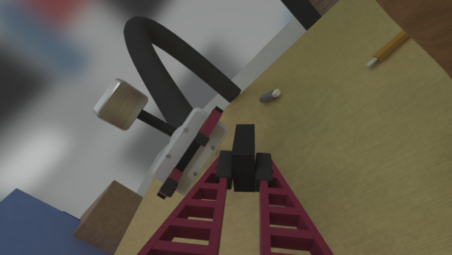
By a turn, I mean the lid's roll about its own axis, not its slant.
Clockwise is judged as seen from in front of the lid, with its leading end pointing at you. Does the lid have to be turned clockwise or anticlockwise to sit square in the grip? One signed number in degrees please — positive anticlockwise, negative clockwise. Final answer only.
4

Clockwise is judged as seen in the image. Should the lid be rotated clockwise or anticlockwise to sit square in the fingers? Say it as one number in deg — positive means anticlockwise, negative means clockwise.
-4

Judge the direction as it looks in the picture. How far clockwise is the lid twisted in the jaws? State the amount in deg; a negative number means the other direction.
-4
